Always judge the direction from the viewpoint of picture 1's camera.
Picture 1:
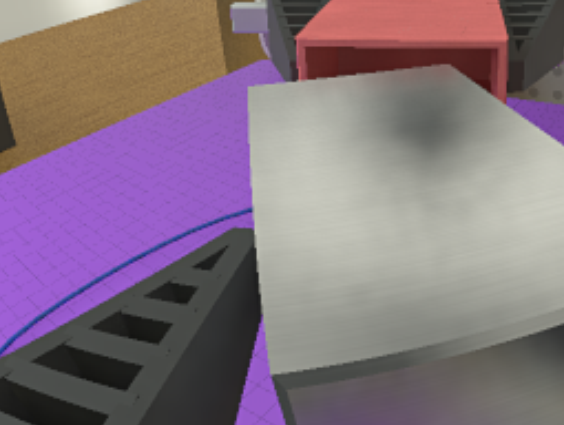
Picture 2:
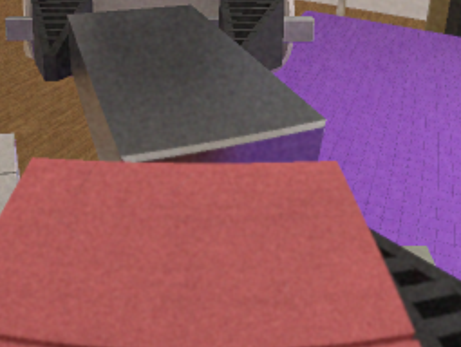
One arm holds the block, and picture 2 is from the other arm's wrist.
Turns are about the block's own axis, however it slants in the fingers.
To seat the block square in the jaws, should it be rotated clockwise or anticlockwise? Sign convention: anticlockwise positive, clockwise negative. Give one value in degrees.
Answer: -2
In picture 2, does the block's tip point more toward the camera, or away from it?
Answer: toward
